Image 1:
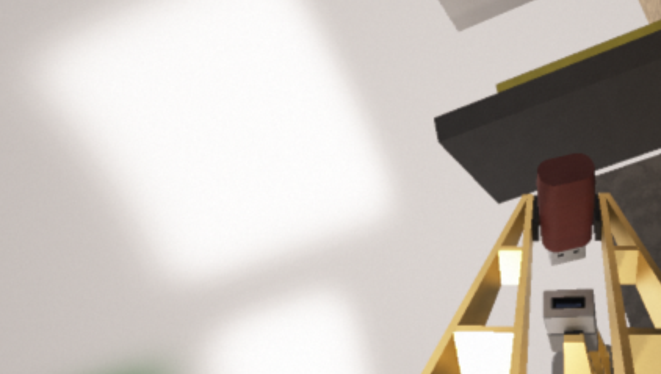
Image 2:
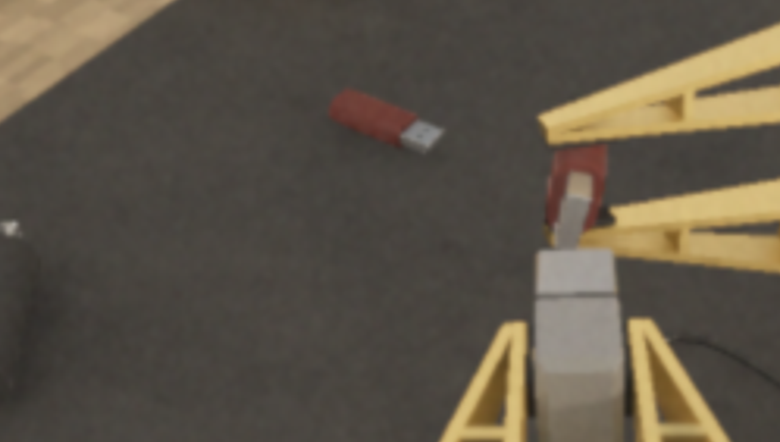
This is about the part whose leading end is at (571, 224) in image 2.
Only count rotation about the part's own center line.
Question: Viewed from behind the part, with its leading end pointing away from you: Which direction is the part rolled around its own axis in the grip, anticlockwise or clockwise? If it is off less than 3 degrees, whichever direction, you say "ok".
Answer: anticlockwise
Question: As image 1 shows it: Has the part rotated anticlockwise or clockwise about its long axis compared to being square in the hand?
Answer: anticlockwise
